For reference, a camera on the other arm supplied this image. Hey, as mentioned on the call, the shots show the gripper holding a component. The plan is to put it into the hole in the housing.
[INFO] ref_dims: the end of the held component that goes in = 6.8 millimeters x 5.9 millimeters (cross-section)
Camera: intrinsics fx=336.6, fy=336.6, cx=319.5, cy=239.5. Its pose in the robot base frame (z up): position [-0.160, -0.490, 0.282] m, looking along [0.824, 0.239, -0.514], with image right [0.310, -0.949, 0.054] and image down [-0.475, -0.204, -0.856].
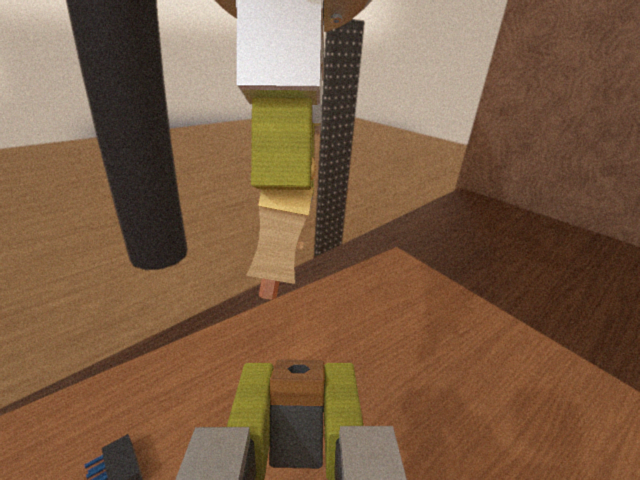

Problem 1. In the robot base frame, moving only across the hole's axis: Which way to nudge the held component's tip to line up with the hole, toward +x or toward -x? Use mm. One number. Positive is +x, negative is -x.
-7.3
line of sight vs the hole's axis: 66°
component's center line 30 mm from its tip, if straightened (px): (268, 218)
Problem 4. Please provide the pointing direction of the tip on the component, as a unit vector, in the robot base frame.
[-0.51, -0.02, -0.86]
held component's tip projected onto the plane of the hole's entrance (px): (266, 353)
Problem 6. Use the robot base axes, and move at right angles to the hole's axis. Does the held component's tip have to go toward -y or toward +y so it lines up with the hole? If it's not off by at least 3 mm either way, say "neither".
-y
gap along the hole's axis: 21.8 mm
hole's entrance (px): (298, 368)
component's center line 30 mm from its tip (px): (281, 220)
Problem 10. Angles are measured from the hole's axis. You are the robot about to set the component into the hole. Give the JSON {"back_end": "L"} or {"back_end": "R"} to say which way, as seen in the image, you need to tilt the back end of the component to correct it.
{"back_end": "L"}
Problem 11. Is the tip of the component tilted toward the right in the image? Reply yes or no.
no
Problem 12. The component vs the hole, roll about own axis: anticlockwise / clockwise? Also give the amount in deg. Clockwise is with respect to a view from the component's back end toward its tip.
anticlockwise, 7°
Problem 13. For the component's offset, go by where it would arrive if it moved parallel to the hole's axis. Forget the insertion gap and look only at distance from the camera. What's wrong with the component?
Too far from the camera.
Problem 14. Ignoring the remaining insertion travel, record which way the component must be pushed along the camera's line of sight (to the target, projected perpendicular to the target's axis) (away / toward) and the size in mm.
Toward, 14.7 mm
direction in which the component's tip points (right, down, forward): [-0.18, 0.98, 0.01]
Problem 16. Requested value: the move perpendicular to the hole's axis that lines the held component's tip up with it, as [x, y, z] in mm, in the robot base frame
[-7.3, -15.8, 6.9]
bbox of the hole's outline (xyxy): [287, 364, 309, 373]
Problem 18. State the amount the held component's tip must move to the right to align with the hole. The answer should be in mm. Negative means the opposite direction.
11.6
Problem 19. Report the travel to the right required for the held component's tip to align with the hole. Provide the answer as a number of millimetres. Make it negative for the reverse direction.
11.6
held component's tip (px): (267, 297)
